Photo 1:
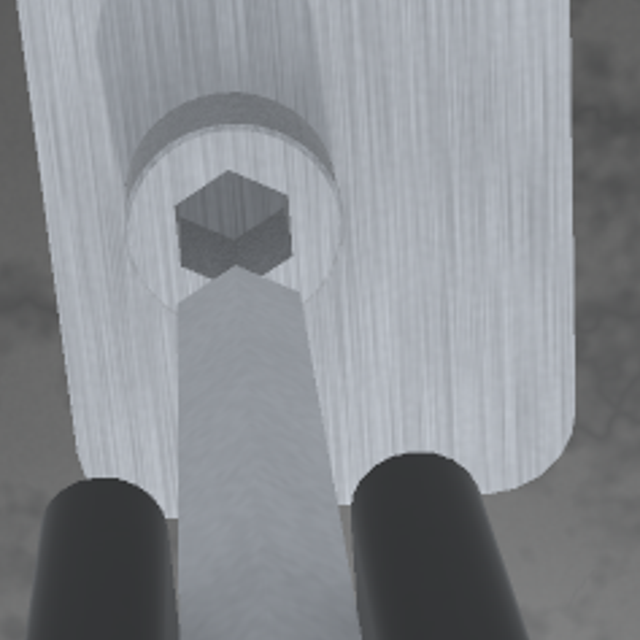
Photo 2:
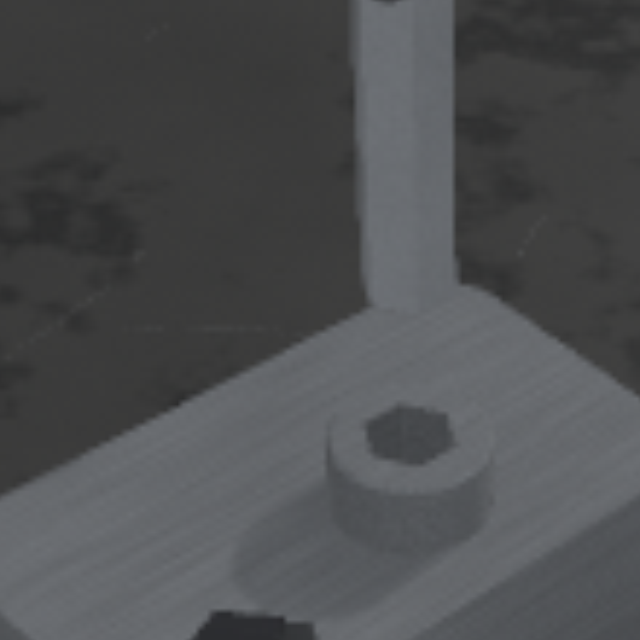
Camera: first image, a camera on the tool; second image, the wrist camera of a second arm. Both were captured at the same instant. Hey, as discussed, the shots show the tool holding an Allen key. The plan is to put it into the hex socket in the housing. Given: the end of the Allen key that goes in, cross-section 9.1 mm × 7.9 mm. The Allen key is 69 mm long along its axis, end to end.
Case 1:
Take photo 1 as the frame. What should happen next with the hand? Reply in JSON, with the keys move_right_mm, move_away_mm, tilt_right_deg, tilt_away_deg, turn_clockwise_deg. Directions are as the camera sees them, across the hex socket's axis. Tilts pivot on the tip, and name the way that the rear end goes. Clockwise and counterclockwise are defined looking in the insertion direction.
{"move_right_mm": 0.1, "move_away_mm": 0.0, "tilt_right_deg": 0, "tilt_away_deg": 0, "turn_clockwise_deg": 0}
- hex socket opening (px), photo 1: [233, 231]
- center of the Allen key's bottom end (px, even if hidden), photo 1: [241, 326]
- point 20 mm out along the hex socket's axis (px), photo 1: [244, 340]
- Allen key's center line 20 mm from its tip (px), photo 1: [254, 473]
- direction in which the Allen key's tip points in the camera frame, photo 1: [0.05, -0.37, 0.93]
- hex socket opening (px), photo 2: [410, 434]
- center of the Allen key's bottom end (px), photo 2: [408, 290]
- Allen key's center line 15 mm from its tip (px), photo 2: [405, 153]
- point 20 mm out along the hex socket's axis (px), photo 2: [407, 270]
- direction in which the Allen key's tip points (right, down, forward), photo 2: [-0.08, 0.71, 0.70]
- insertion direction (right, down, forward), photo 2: [-0.09, 0.71, 0.70]
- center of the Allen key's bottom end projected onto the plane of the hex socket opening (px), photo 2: [410, 435]
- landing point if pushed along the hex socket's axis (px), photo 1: [232, 231]
